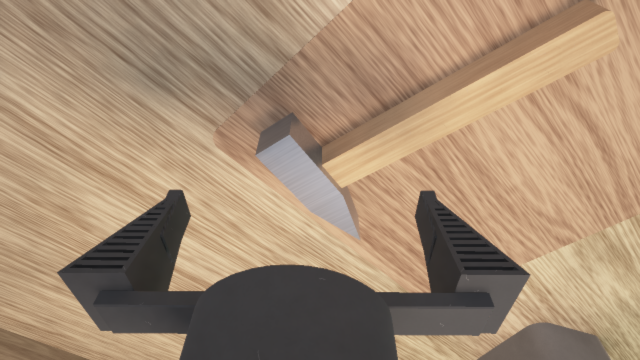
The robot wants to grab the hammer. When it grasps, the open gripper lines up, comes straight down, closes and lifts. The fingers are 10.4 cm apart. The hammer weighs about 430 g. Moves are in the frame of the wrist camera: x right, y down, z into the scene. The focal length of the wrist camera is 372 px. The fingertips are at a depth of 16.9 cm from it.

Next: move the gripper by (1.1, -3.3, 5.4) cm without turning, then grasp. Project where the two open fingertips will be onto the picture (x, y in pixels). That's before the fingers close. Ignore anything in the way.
(237, 141) and (411, 142)

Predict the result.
A finger hits the hammer on the way in.

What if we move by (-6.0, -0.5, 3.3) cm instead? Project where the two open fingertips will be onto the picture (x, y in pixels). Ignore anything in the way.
(98, 189) and (289, 190)

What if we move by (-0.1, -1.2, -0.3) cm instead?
(182, 176) and (416, 177)

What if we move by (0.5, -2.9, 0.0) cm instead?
(198, 139) and (427, 139)

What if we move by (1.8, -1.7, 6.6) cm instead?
(252, 169) and (417, 169)
